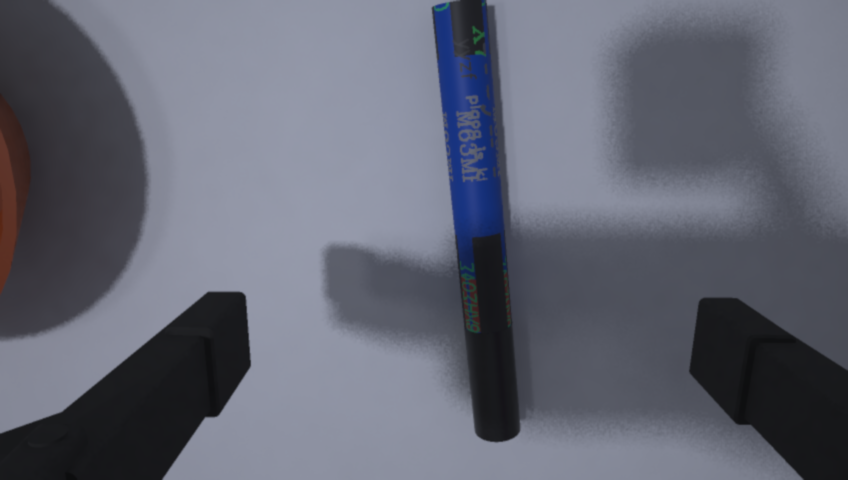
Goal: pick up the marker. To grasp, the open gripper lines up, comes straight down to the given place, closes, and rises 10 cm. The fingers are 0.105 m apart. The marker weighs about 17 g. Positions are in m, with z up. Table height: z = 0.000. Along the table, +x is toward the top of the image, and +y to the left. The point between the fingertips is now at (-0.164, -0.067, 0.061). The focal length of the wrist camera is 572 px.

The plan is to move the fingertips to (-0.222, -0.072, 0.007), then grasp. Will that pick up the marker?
Yes.

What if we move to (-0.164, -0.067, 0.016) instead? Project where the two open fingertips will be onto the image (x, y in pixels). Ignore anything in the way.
(292, 272) and (629, 276)

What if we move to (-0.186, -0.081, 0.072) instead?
(299, 441) and (763, 448)

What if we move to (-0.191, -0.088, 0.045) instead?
(347, 397) and (731, 403)
